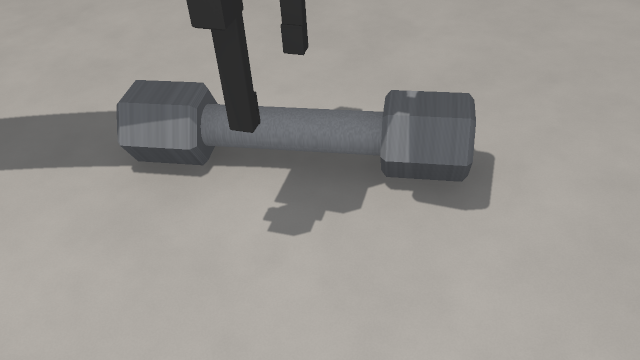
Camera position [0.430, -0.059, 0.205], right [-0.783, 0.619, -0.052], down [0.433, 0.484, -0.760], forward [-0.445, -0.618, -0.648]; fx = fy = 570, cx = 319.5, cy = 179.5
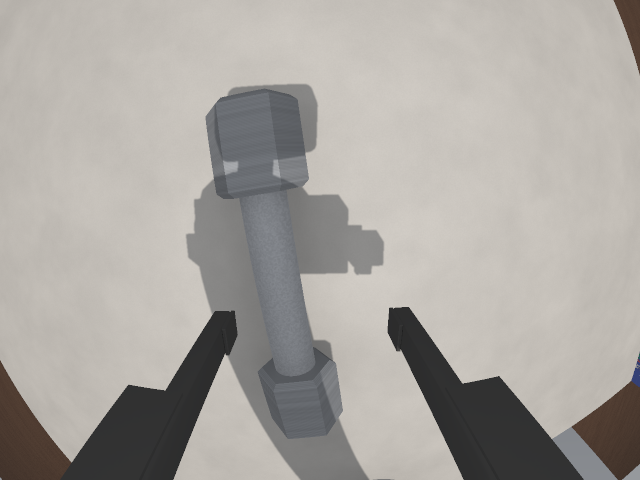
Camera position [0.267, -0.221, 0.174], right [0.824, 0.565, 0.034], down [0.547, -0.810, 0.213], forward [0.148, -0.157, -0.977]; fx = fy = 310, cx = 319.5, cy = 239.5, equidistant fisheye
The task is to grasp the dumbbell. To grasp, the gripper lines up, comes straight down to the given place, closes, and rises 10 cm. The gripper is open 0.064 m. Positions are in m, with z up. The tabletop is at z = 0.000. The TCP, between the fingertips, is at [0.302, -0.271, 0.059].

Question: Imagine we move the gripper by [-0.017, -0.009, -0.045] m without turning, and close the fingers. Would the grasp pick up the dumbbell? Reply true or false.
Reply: true

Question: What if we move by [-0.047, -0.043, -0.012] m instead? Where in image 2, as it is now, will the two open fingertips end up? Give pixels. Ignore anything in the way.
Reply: [129, 321] and [245, 327]

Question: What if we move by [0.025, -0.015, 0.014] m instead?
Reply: [265, 392] and [416, 384]
